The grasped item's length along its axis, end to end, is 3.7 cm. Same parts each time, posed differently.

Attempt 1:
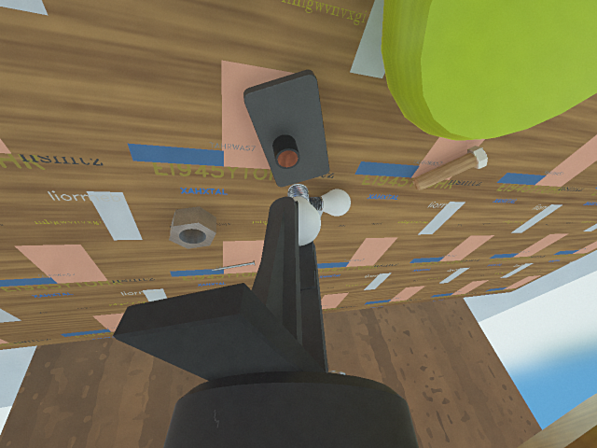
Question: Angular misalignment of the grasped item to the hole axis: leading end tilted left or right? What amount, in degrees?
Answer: Right, 9 deg
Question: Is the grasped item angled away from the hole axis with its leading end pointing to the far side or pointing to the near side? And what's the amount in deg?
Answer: Far side, 9 deg

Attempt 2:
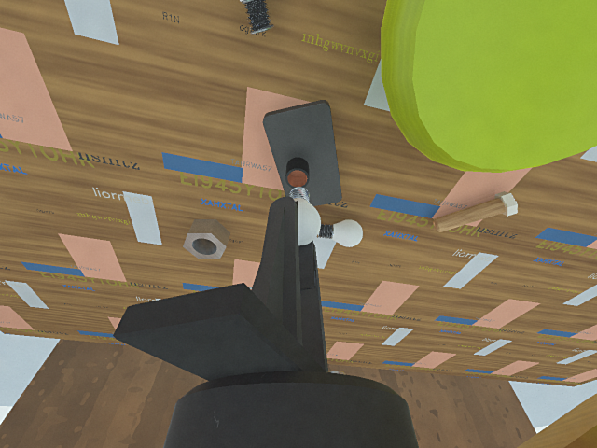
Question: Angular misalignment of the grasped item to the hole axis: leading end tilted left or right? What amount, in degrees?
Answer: Right, 1 deg
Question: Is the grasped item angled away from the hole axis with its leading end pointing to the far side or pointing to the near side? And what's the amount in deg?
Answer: Far side, 3 deg

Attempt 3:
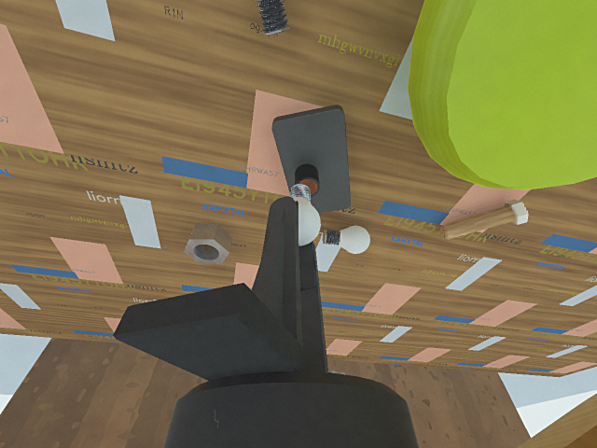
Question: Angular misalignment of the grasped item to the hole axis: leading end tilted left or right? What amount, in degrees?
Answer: Right, 3 deg
